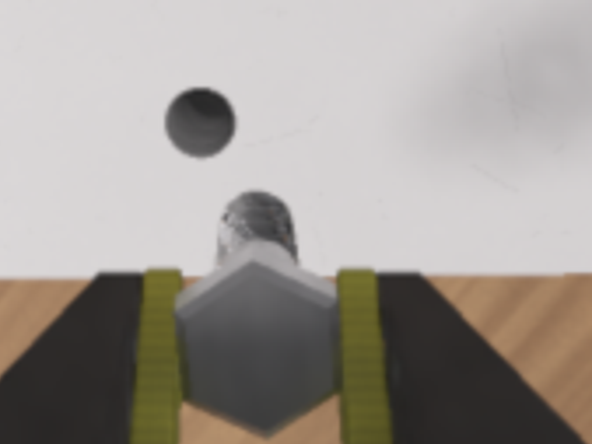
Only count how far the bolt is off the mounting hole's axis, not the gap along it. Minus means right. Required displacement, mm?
5 mm
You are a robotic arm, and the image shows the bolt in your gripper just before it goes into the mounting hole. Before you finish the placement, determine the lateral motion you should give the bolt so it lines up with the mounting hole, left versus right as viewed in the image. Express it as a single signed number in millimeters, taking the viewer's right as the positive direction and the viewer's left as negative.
-5 mm
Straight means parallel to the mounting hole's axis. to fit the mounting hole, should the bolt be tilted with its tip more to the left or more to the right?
right
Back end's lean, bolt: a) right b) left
a
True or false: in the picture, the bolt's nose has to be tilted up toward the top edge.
True
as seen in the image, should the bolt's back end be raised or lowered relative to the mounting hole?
it should be lowered.
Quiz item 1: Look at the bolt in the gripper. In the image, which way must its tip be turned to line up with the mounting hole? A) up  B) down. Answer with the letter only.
A
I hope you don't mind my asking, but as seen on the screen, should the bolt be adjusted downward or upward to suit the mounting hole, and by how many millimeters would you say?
Upward, 6 mm
